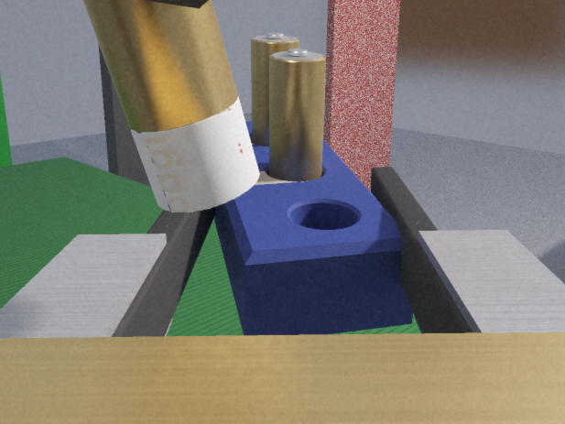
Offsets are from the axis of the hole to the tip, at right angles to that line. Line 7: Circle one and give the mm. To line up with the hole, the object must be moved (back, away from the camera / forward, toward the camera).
Back, away from the camera, 48.3 mm
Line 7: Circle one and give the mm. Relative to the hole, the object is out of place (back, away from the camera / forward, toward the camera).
Forward, toward the camera, 48.3 mm
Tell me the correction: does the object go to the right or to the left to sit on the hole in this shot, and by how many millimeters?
To the right, 19.6 millimeters
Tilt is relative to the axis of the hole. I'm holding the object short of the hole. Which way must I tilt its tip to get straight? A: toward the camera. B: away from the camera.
A
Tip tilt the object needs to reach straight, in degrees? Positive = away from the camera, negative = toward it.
-2°
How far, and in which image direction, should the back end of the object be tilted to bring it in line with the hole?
14° to the right
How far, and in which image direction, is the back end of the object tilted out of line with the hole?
14° to the left
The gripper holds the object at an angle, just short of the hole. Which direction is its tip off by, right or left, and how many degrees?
Right, 14 degrees
